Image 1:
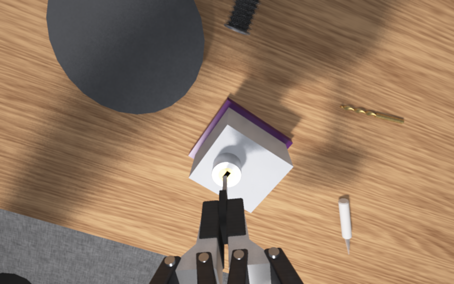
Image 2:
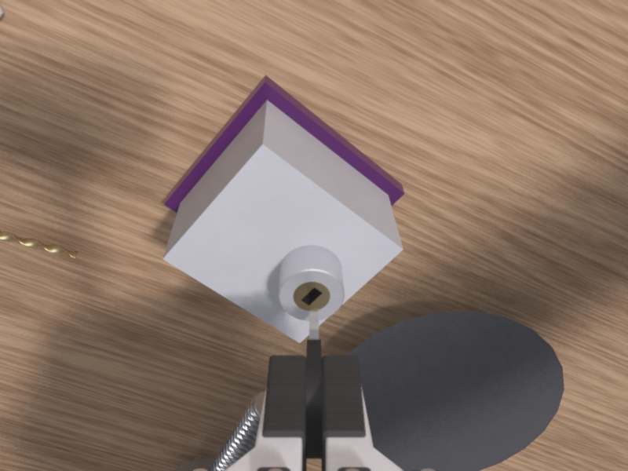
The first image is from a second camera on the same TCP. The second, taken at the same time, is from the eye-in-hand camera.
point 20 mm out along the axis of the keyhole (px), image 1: [225, 191]
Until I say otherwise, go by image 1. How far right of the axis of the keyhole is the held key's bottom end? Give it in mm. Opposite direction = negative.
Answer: -1
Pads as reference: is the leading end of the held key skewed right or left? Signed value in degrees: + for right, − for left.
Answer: 0
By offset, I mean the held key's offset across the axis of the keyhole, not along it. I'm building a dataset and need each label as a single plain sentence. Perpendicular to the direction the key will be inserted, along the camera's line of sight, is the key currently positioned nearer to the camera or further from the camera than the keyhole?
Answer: It is positioned nearer to the camera.
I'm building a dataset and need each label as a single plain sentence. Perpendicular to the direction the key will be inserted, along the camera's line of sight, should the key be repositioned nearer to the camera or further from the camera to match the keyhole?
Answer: It should be repositioned further from the camera.
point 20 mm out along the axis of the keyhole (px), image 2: [313, 338]
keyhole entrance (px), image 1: [226, 175]
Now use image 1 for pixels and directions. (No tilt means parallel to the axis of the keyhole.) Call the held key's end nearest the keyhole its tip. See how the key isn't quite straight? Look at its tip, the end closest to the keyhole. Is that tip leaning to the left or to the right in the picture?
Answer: Left
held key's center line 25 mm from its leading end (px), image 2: [313, 363]
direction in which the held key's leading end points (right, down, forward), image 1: [0.00, -0.49, 0.87]
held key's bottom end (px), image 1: [225, 176]
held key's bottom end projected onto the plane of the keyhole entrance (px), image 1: [225, 173]
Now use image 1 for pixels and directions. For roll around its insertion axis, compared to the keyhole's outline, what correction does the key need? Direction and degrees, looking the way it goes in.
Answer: Clockwise 41°
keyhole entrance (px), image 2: [311, 296]
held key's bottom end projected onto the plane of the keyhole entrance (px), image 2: [313, 300]
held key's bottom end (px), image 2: [313, 310]
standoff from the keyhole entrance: 5 mm
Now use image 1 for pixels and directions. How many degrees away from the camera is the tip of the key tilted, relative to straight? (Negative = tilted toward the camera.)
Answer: -3°
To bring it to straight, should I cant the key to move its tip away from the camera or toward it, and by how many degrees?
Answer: Tip away from the camera, 3°
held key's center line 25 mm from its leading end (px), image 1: [225, 200]
